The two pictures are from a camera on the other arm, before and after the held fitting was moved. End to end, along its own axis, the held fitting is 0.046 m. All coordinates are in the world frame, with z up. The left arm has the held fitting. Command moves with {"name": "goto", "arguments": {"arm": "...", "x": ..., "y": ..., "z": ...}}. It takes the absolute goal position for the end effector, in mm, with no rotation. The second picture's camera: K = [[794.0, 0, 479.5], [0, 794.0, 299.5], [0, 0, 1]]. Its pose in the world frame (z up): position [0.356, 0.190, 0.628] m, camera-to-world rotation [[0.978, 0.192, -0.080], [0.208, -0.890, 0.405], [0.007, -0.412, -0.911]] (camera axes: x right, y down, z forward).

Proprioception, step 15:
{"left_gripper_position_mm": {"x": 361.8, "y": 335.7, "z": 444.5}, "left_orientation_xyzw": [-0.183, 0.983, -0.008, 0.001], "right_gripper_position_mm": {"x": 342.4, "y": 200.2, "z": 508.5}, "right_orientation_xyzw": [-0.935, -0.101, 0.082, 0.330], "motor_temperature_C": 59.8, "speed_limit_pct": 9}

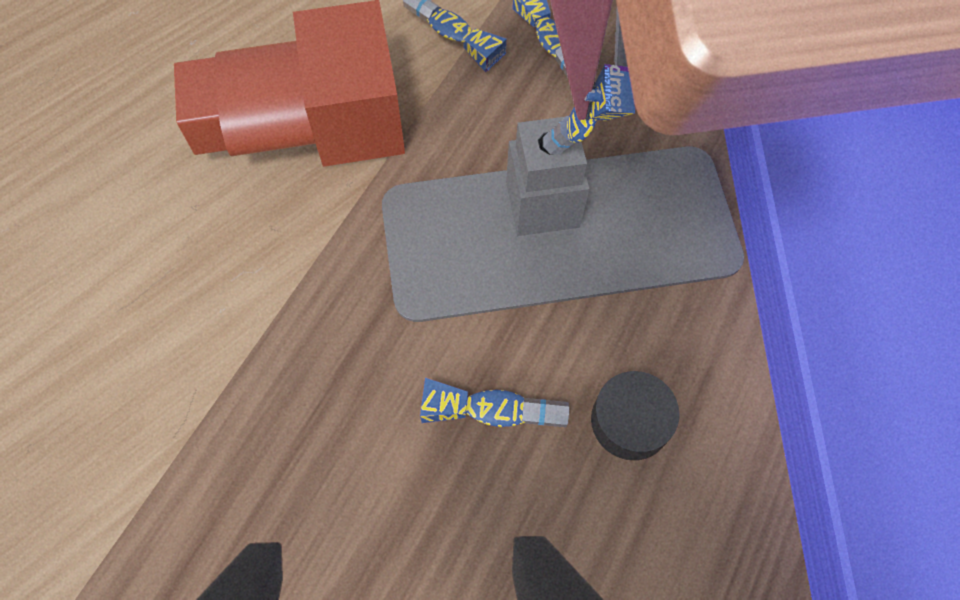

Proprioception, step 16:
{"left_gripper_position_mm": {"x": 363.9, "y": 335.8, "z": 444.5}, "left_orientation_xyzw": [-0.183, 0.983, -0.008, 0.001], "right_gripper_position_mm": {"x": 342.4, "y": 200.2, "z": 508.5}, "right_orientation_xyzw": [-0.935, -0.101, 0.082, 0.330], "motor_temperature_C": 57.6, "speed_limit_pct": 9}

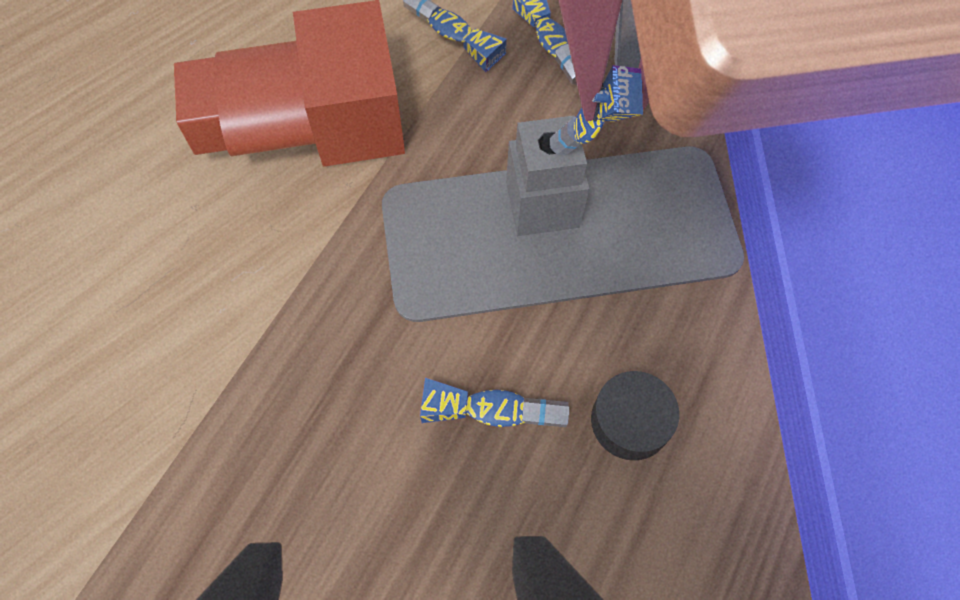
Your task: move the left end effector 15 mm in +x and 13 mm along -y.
{"name": "goto", "arguments": {"arm": "left", "x": 378.9, "y": 322.8, "z": 444.5}}

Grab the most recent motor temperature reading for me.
57.6 C
